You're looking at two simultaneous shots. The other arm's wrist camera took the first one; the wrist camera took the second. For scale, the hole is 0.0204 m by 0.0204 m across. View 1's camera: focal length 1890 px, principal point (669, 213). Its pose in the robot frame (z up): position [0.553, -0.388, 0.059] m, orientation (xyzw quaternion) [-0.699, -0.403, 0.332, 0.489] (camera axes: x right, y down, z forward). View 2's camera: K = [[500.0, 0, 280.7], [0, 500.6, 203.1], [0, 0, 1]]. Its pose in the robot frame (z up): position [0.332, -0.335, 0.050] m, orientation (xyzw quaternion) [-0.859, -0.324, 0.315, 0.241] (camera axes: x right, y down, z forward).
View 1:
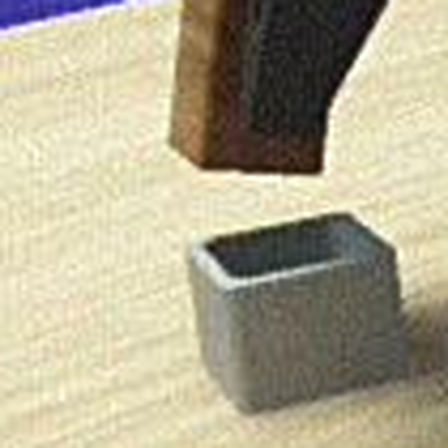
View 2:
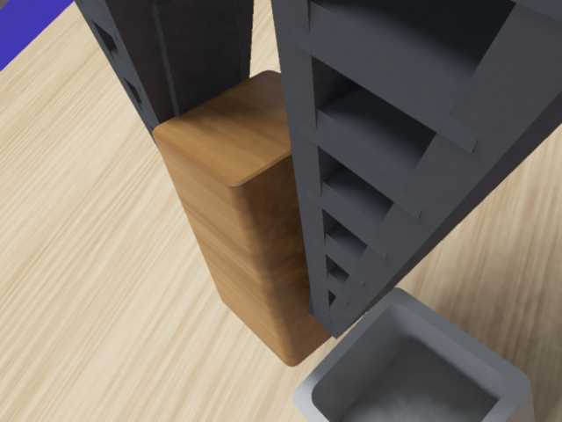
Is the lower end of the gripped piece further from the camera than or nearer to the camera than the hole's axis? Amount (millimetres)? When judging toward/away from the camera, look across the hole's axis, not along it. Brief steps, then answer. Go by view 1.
View 1: bottom at (243, 160), hole at (287, 247)
View 2: bottom at (299, 294), hole at (401, 390)
Let g be the gap along the axis, d the offset away from view 1's camera, and s the offset to the right in view 1
s ≈ -4.4 mm
In view 1 it looks 13.3 mm out along the axis: 0.95 g + 0.3 d = 13.3
In view 2 it looks 18.6 mm out along the axis: 0.39 g + 0.92 d + 0.07 s = 18.6
Solving: g = 8.7 mm, d = 16.9 mm
Final answer: Further, 16.9 mm

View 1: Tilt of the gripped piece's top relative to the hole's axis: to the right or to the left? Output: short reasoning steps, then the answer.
Bottom at (243, 160)
10 mm back along its center line: (251, 93)
If it were straight, that would be at (234, 94)
The difference has a component of 17.2 px to the right
At about 7.08 px/mm, that's 17.2 / 7.08 = 2.4 mm
Its top leans asin(2.4 / 10) = 14° that way, so its bottom points to the left
Final answer: Right

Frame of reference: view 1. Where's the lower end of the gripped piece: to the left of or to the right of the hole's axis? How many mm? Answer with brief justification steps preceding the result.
Bottom at (243, 160), hole at (287, 247)
Gap along the axis ≈ 8.7 mm
Pushed straight in, it lands at (251, 217)
Its miss has a component of 31.6 px to the left
Scale that way ≈ 7.14 px/mm
Offset = 31.6 / 7.14 = 4.4 mm
Final answer: Left, 4.4 mm

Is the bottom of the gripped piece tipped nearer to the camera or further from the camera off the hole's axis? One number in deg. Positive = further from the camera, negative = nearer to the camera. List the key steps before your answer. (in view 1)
If it were straight, the gripped piece would be seen about 75° from end-on
It's seen about 79° from end-on
Its top leans 79 - 75 = 4° further from the camera, so its bottom points nearer to the camera
Final answer: -4
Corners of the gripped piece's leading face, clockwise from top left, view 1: (164, 143), (285, 150), (325, 178), (197, 172)
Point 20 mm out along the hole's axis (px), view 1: (268, 108)
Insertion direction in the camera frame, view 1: [0.07, 0.95, 0.30]
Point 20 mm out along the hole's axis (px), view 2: (362, 325)
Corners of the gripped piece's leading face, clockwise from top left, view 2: (218, 298), (306, 235), (387, 290), (291, 371)
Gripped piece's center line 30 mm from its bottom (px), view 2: (255, 124)
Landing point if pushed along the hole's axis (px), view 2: (318, 320)
